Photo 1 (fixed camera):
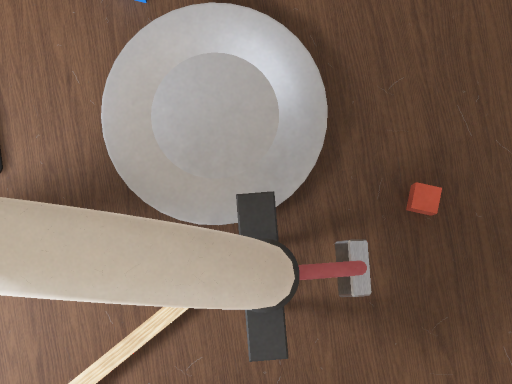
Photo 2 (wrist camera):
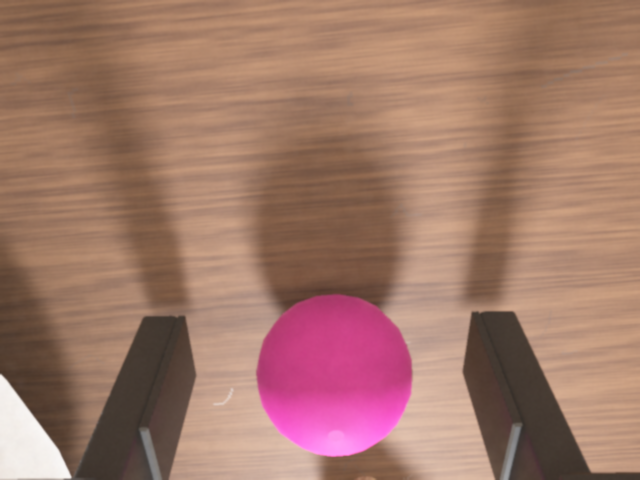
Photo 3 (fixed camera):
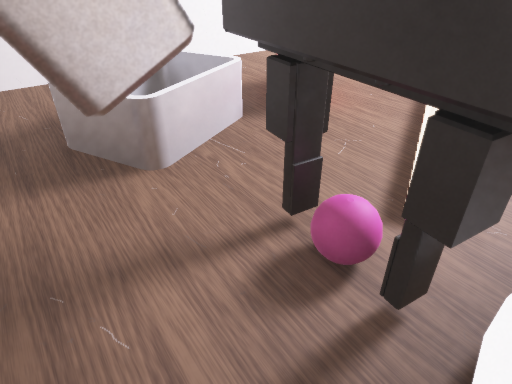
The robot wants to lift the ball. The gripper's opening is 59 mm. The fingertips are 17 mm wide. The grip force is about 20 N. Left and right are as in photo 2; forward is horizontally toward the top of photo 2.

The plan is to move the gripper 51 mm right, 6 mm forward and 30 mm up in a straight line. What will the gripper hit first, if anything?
The ball
